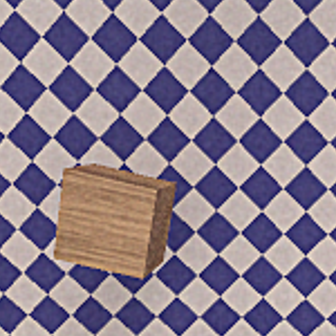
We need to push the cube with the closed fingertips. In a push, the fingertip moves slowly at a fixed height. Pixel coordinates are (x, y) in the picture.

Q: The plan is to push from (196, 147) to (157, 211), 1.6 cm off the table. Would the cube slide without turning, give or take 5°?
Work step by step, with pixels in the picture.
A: In the picture, it goes mostly down.
The center of mass is at (117, 219).
The push's line passes right of the center of mass.
Pushing down, right of the center of mass, turns it clockwise.
Answer: No.
